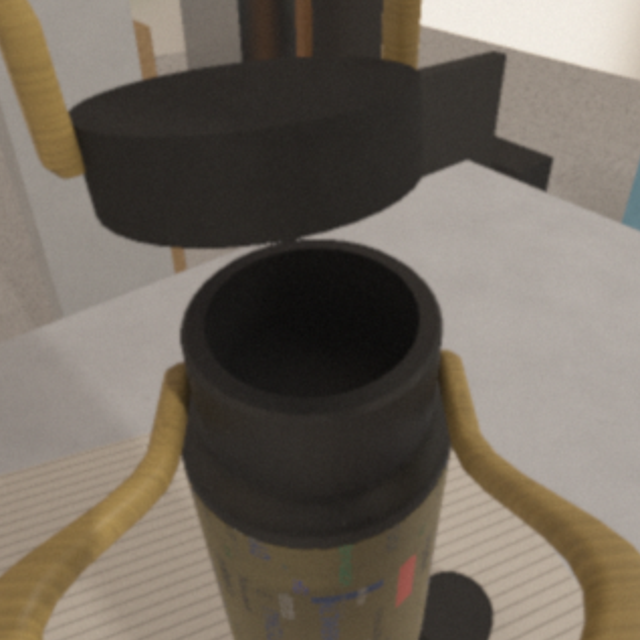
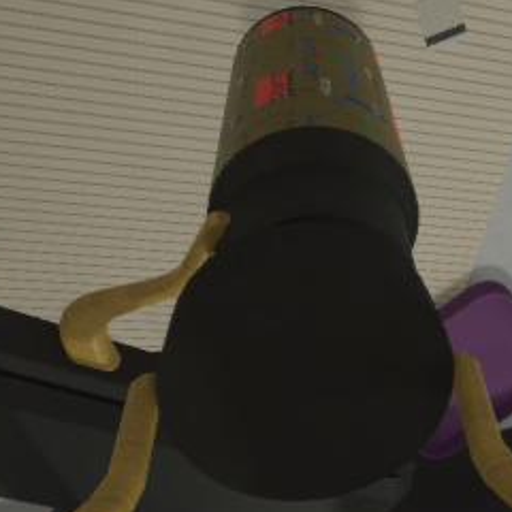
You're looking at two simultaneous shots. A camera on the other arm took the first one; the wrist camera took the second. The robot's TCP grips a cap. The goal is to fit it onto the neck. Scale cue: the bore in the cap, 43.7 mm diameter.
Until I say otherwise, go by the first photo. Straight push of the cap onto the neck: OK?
Not yet. Tilt the cap's back end 4° to the right and 12° nearer to the camera, pivoting on its leading end. Shift the cap 6.0 mm to the right and 6.0 mm nearer to the camera. Then push it straight on.
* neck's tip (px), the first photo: (313, 312)
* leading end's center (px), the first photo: (264, 179)
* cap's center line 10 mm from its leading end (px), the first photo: (253, 111)
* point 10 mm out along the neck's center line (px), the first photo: (310, 265)
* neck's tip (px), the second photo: (318, 294)
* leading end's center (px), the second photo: (306, 343)
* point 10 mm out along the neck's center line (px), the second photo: (320, 327)
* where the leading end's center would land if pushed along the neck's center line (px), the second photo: (304, 265)
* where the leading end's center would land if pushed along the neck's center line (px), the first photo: (275, 291)
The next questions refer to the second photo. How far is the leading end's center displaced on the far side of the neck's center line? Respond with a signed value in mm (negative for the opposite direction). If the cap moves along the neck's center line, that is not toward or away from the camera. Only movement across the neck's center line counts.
-8.1
